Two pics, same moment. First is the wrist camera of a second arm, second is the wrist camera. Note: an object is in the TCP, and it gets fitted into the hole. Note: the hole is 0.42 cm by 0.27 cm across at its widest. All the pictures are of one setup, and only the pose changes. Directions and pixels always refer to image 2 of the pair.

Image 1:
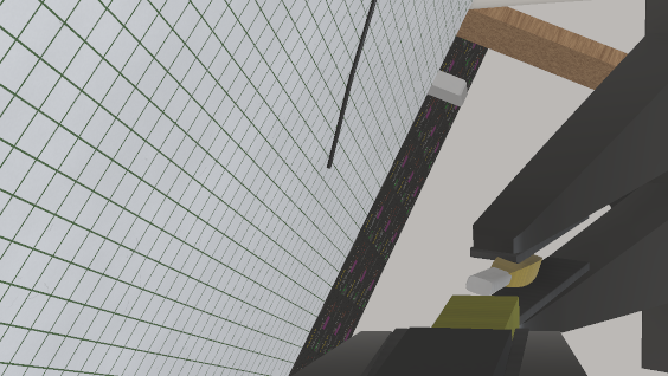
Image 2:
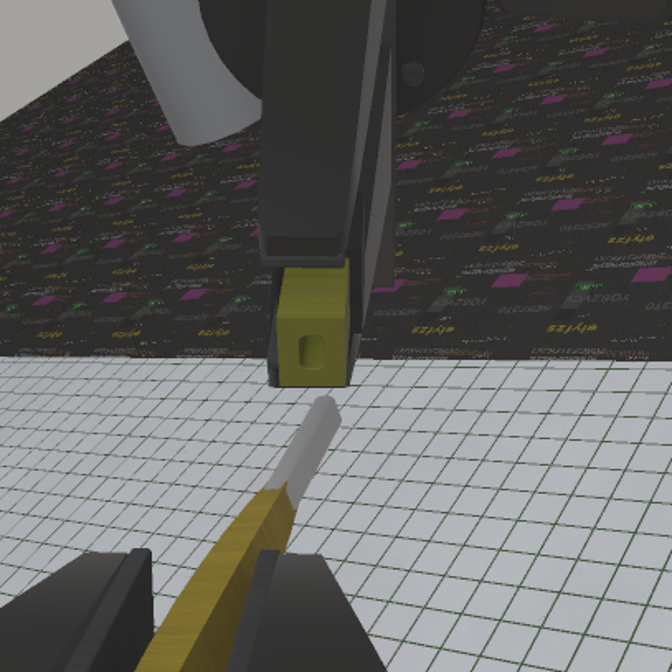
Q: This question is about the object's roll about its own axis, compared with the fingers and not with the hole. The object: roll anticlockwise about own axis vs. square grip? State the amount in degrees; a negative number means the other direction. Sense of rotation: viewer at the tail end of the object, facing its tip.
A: 17
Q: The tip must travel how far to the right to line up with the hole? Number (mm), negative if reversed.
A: -2
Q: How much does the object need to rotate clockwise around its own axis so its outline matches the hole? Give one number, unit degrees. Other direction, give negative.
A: 17
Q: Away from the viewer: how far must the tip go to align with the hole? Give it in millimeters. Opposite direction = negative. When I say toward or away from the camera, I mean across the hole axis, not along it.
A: -2
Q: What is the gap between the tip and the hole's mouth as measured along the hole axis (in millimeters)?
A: 7

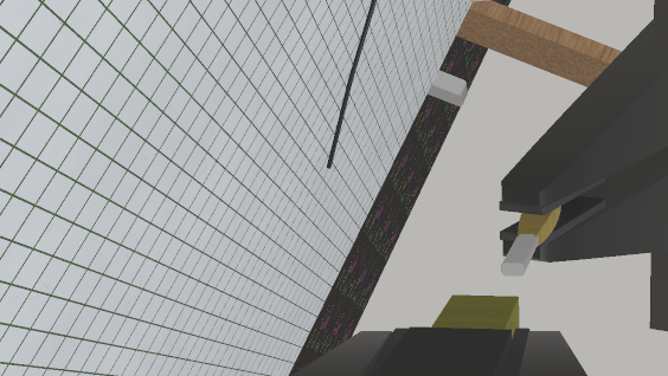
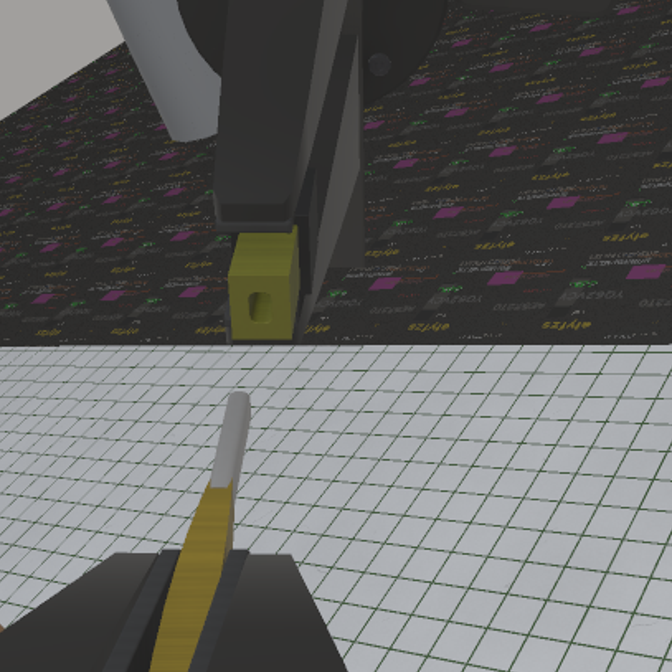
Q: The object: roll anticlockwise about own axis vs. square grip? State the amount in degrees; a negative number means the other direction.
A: 0
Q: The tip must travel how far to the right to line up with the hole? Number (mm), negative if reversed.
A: 0
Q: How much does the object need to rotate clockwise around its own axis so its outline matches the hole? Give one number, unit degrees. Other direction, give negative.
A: 0
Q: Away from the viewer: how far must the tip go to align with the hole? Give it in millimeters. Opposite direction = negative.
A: 0
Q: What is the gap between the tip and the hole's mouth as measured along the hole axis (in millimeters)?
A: 21

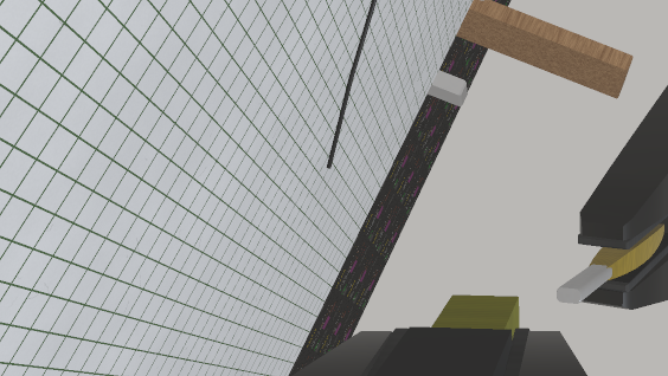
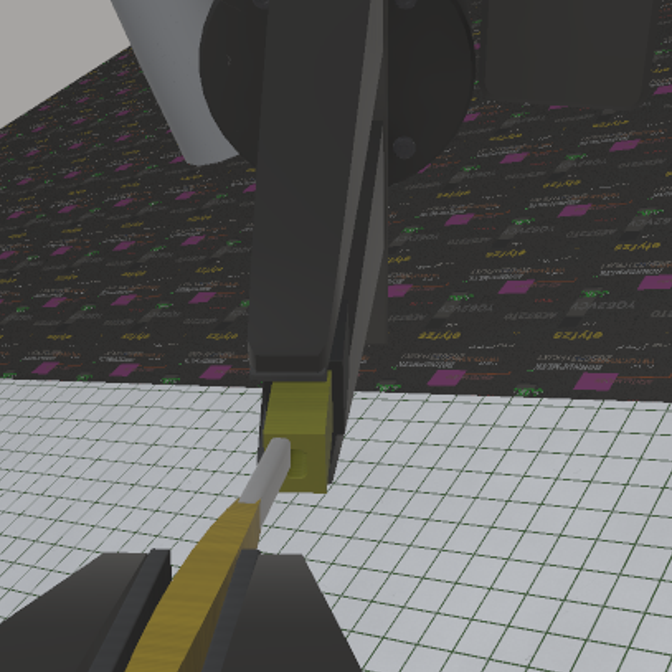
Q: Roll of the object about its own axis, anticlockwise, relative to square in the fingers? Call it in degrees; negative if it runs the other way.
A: -1
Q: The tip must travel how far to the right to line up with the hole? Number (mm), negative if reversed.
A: 2
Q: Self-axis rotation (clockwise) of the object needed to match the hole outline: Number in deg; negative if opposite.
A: 0
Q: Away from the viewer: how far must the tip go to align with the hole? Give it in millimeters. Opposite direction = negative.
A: 10
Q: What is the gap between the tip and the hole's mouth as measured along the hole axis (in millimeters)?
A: 11

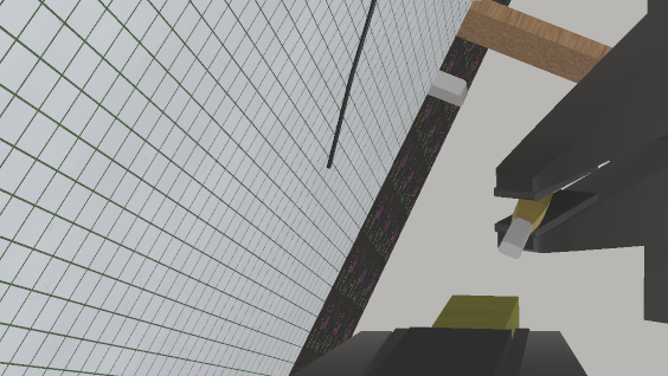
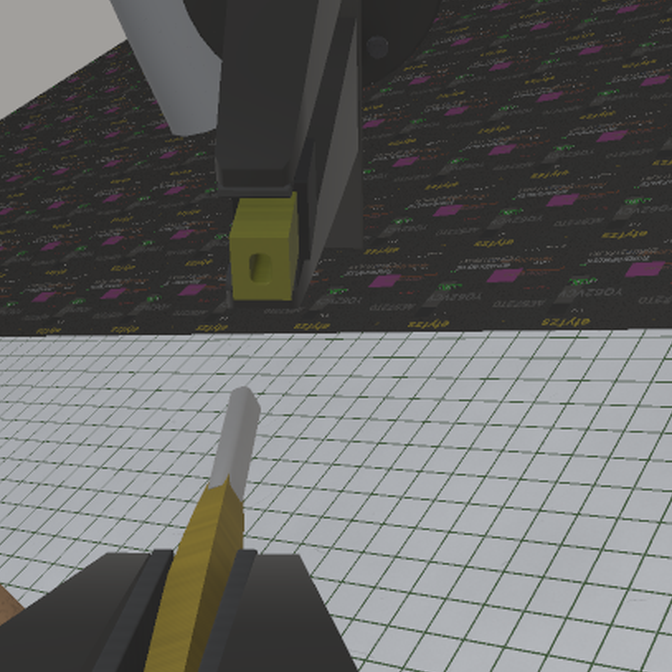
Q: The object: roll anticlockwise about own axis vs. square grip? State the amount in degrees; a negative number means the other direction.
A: 23
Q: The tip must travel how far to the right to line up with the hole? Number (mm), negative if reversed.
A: -1
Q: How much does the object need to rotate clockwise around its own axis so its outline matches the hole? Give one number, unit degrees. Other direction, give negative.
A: 23
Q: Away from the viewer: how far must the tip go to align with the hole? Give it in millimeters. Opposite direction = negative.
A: -1
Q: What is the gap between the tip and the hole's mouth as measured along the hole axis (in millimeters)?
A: 27

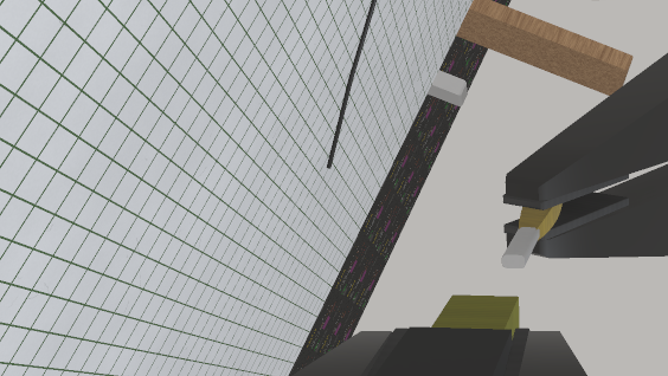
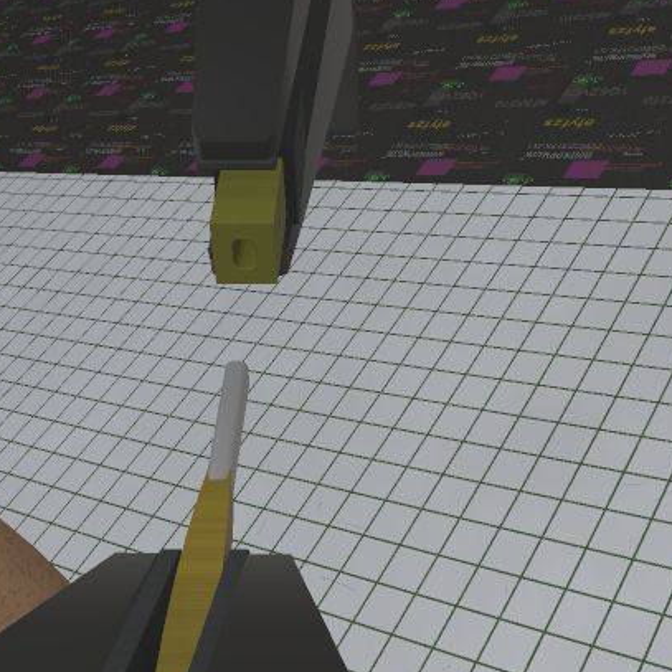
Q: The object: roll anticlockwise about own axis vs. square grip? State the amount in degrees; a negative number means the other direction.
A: 0
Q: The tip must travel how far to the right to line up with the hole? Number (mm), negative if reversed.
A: -1
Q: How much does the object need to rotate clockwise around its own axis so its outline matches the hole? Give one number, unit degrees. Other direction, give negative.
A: 0
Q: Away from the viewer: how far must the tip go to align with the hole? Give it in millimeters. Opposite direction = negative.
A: 0
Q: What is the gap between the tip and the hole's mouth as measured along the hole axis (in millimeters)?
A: 21
